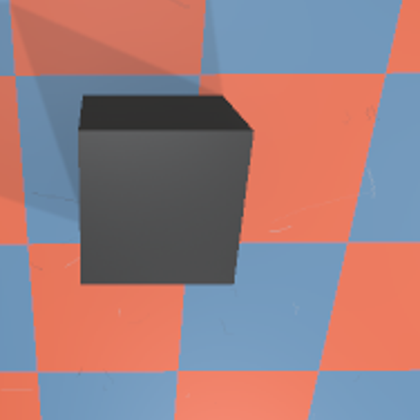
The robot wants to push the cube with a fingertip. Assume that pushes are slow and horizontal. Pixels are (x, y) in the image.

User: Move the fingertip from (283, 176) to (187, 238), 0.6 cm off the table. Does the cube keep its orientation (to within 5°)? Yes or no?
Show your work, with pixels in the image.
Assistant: In the image, it goes mostly left.
The center of mass is at (154, 185). Projected to the push's height, it's at (151, 170).
The push's line passes below the center of mass.
Pushing left, below the center of mass, turns it clockwise.
Answer: No
